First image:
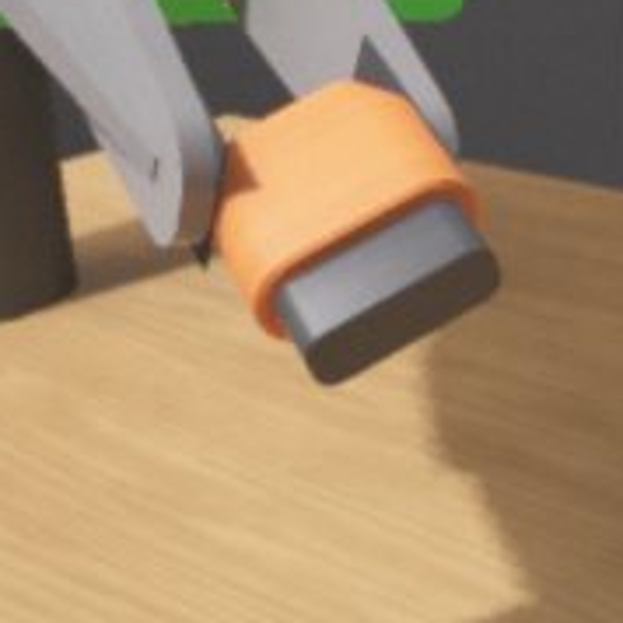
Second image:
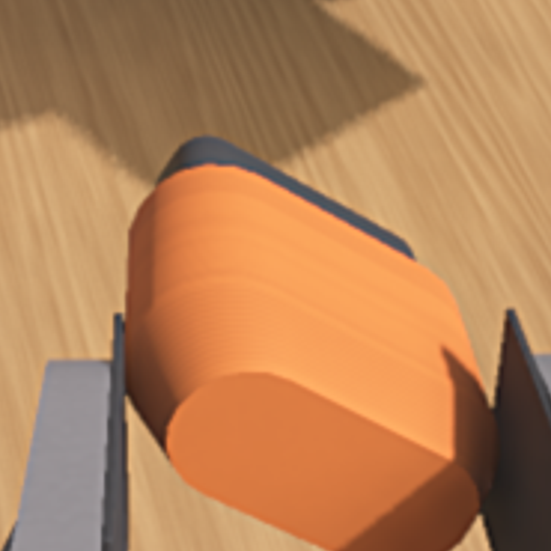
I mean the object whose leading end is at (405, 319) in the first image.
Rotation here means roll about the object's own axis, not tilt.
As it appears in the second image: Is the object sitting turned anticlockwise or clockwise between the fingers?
clockwise

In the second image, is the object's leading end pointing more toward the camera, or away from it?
away

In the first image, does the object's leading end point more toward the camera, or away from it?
toward
